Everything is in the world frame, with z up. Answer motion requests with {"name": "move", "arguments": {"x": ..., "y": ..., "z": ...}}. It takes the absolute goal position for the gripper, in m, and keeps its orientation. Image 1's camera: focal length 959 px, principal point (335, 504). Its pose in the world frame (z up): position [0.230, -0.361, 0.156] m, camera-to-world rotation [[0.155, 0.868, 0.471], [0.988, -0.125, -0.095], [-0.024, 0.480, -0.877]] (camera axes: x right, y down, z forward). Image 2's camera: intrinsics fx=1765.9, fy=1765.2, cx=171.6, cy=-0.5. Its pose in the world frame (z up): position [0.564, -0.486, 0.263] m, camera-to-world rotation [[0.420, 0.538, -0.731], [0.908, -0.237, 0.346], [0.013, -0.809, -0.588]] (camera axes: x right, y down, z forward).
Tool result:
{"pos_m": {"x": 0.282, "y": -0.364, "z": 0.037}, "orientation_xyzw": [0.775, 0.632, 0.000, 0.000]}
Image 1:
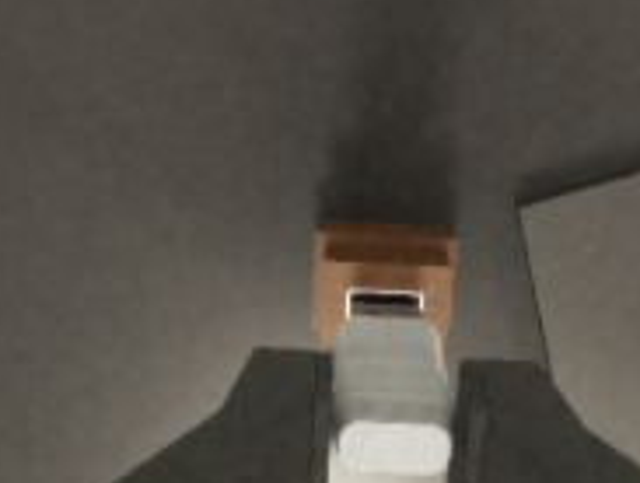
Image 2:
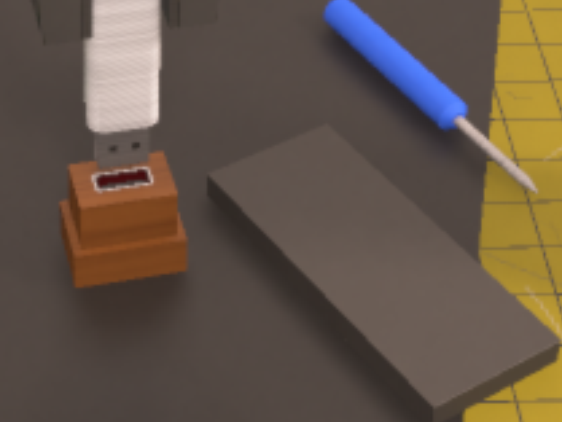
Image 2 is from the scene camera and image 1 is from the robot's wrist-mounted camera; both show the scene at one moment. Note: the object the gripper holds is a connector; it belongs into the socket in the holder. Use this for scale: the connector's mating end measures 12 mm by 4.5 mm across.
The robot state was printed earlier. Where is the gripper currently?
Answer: {"x": 0.282, "y": -0.364, "z": 0.037}

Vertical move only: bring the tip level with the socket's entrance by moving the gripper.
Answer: {"name": "move", "arguments": {"x": 0.282, "y": -0.364, "z": 0.031}}

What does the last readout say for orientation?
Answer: [0.775, 0.632, 0.000, 0.000]
